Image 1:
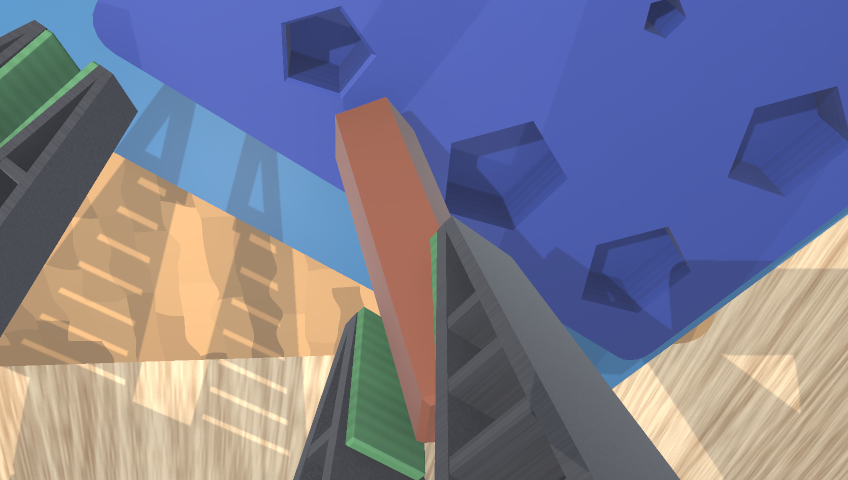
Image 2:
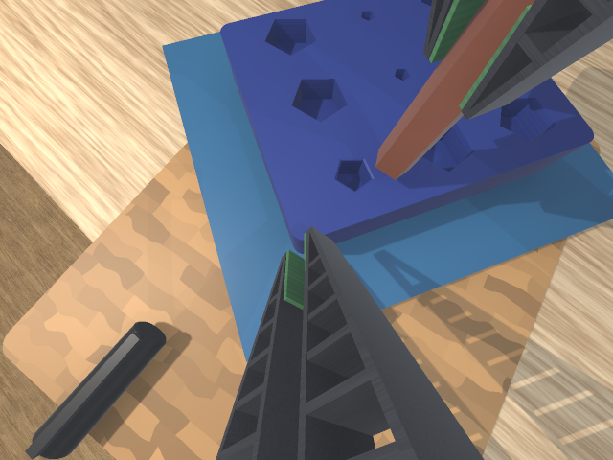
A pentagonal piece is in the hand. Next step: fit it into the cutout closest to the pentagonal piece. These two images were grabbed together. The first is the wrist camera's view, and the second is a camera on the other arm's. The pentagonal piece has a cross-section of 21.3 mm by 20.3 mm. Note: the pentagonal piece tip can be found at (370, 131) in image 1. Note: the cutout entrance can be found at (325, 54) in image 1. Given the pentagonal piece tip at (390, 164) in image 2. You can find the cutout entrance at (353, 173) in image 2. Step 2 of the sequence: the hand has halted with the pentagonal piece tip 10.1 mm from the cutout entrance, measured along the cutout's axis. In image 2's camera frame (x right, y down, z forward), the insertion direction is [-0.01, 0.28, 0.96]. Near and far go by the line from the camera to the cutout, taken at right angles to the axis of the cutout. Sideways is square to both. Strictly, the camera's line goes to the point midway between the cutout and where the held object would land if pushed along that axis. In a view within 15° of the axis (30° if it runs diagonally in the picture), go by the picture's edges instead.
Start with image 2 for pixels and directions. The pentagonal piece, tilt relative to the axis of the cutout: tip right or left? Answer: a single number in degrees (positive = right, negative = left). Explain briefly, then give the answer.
Tip at (390, 164)
50 mm back along its center line: (452, 91)
If it were straight, that would be at (433, 96)
The difference has a component of 16.0 px right
At about 2.6 px/mm, that's 16.0 / 2.6 = 6.2 mm
Its back end leans asin(6.2 / 50) = 7° that way, so its tip points left
=> -7

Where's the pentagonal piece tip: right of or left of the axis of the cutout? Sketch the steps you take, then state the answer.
Tip at (390, 164), cutout at (353, 173)
Gap along the axis ≈ 10.1 mm
Pushed straight in, it lands at (385, 173)
Its miss has a component of 28.0 px right
Scale that way ≈ 1.64 px/mm
Offset = 28.0 / 1.64 = 17.1 mm
=> right

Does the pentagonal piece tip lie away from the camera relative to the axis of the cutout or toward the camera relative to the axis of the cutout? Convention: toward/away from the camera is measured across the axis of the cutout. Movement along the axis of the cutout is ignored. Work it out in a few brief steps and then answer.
Image 2: tip at (390, 164), cutout at (353, 173)
Image 1: tip at (370, 131), cutout at (325, 54)
Let g be the gap along the axis, d the offset away from image 2's camera, and s the offset to the right in image 2
s ≈ 17.1 mm
In image 2 it looks 11.6 mm out along the axis: 0.51 g + 0.85 d - 0.09 s = 11.6
In image 1 it looks 11.3 mm across the axis (right is positive): 0.99 d + 0.13 s = 11.3
Solving: g = 10.5 mm, d = 9.2 mm
=> away

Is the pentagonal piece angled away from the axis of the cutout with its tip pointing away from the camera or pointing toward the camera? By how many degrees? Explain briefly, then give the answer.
Tip at (390, 164)
50 mm back along its center line: (452, 91)
If it were straight, that would be at (433, 96)
The difference has a component of 14.6 px away from the camera
At about 1.99 px/mm, that's 14.6 / 1.99 = 7.3 mm
Its back end leans asin(7.3 / 50) = 8° that way, so its tip points toward the camera
=> toward, 8°
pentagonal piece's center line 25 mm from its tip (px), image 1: (392, 194)
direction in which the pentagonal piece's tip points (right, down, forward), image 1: [-0.26, -0.68, 0.68]
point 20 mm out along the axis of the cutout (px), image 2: (360, 154)
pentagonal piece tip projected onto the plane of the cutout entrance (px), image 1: (368, 112)

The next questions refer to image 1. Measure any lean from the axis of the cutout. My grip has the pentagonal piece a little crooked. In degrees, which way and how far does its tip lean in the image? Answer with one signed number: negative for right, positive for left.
9°

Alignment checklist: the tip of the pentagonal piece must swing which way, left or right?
right
